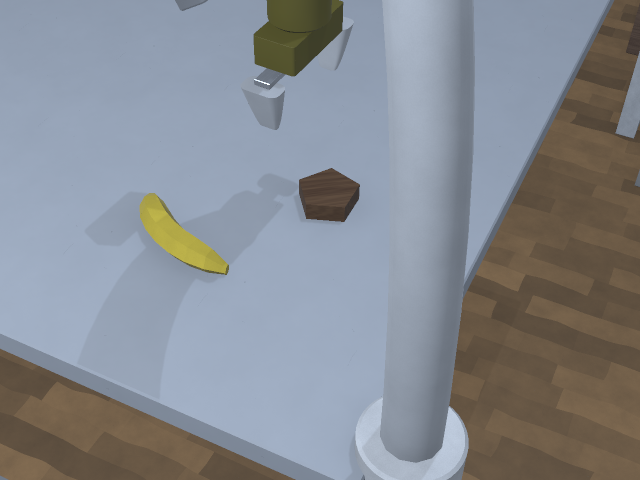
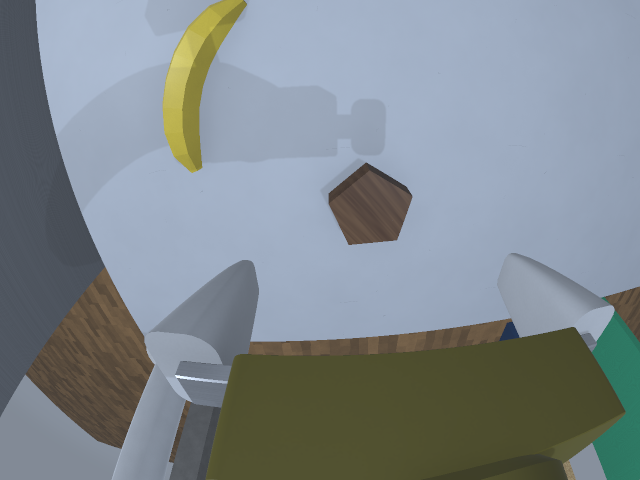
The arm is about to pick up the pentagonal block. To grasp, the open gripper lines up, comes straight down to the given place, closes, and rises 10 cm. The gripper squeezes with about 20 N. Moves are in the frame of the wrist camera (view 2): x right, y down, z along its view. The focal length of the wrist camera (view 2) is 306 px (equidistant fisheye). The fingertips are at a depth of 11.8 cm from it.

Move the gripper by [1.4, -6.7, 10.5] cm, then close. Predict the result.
It slips out as the fingers close.

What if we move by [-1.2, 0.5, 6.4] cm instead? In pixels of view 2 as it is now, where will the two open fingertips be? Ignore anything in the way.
[259, 272] and [428, 268]

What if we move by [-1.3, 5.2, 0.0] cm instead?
[233, 392] and [465, 384]
